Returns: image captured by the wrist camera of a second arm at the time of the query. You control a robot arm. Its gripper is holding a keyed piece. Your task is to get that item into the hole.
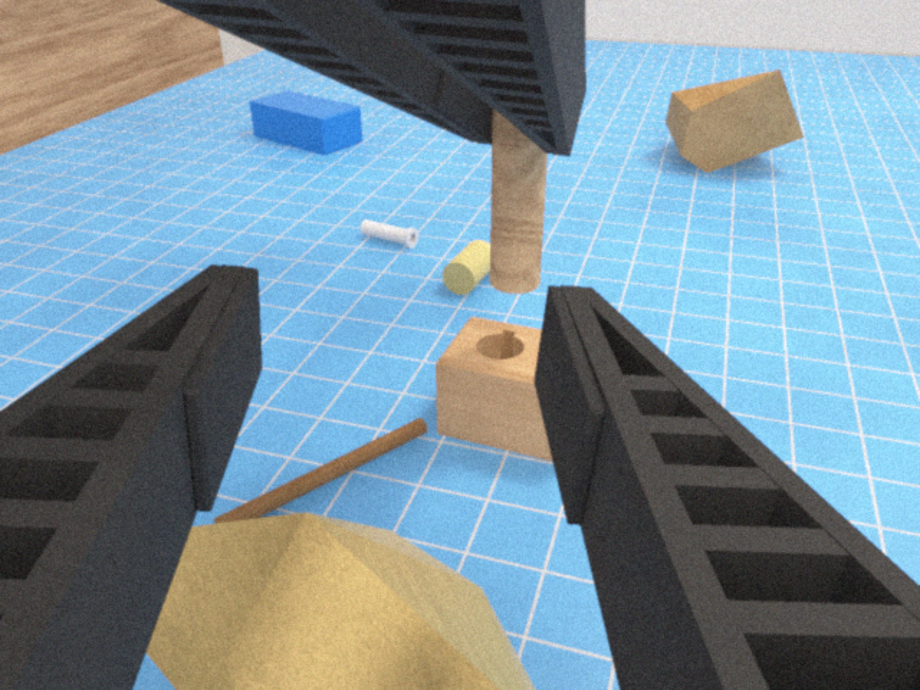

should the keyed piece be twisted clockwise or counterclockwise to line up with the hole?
counterclockwise
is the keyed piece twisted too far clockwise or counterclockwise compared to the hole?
clockwise
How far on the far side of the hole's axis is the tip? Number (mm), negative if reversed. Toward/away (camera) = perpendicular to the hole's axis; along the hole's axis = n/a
-1.1
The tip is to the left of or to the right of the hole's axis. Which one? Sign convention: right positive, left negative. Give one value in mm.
+3.8
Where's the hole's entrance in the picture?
[500, 346]
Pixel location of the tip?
[514, 281]
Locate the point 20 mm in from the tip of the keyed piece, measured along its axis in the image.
[517, 217]
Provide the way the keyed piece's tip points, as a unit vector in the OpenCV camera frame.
[0.01, 0.83, 0.56]
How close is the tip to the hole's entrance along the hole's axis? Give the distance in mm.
22.9 mm
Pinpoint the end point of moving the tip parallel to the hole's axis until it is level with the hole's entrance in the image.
[512, 348]
